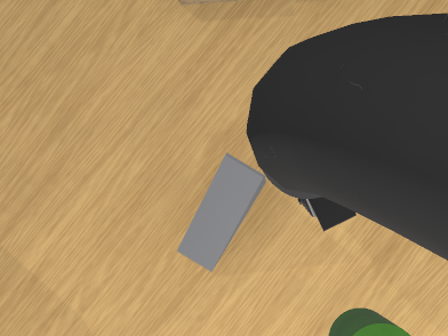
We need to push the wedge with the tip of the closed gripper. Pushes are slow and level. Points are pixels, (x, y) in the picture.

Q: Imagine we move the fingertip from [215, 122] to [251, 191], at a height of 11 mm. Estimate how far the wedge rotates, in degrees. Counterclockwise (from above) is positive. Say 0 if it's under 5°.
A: -52
